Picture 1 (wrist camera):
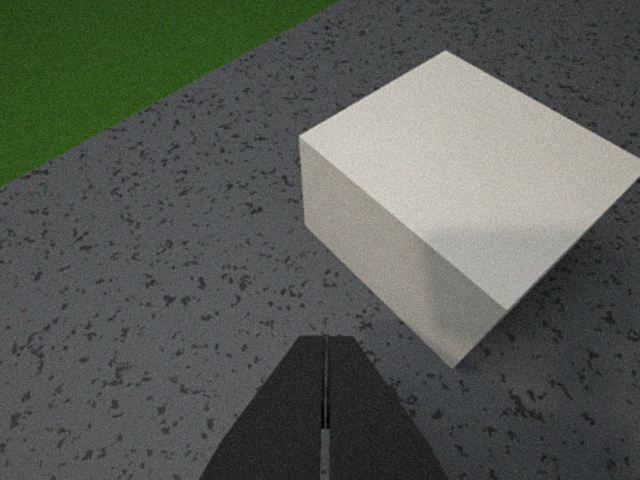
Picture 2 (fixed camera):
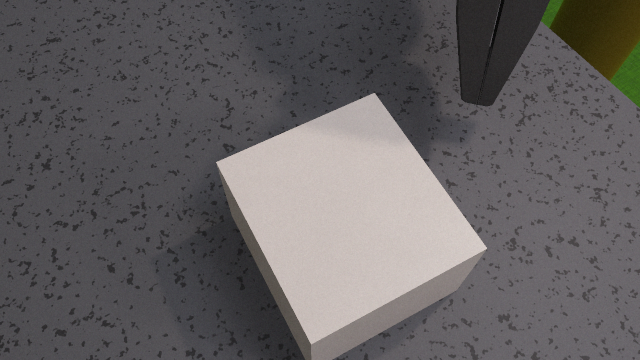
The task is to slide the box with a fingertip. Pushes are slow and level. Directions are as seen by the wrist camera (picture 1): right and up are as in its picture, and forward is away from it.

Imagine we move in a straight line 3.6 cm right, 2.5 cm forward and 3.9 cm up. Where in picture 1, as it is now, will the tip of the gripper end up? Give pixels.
(435, 203)

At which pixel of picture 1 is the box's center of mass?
(448, 200)

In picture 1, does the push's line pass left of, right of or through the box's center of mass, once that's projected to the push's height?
Through it

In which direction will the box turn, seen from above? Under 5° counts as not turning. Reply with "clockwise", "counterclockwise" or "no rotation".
no rotation

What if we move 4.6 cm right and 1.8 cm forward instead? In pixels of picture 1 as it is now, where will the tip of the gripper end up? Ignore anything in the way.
(473, 328)

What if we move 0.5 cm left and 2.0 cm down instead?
(306, 417)

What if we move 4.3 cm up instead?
(326, 182)

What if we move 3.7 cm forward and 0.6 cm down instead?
(324, 335)

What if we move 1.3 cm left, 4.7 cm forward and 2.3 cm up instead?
(289, 252)

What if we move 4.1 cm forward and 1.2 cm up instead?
(324, 282)

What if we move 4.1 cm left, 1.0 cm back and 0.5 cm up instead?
(155, 333)
